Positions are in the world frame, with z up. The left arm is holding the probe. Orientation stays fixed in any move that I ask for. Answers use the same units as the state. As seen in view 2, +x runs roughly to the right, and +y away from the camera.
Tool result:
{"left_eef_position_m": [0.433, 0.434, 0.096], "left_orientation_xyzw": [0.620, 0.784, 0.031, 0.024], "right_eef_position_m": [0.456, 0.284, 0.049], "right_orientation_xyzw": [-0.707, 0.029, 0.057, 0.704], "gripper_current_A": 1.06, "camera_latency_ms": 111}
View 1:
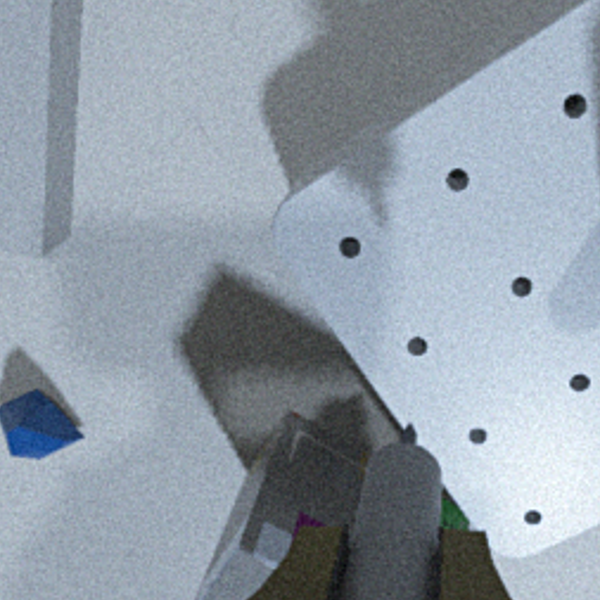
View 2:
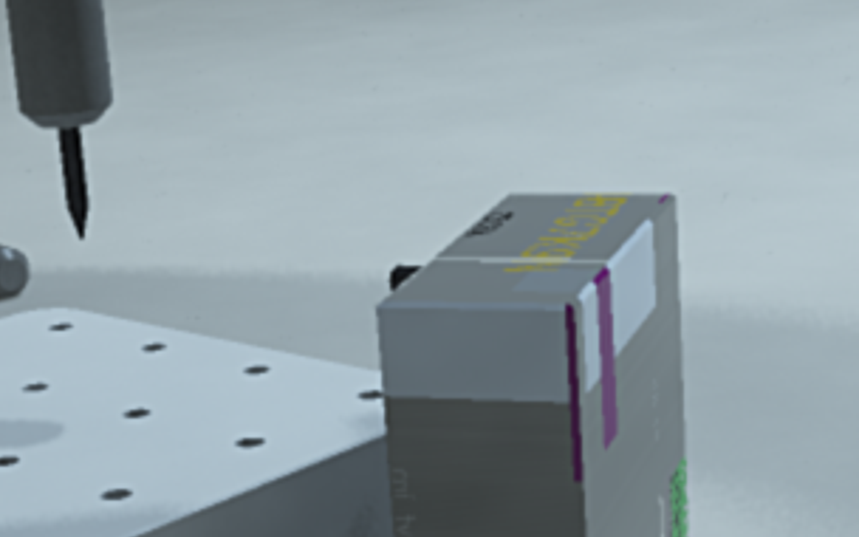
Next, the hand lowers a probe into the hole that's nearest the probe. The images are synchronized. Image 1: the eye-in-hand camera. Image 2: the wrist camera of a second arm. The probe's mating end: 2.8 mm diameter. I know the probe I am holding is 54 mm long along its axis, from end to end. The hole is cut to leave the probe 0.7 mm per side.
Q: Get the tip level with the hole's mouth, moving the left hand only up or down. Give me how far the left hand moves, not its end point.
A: [0.000, 0.000, -0.033]
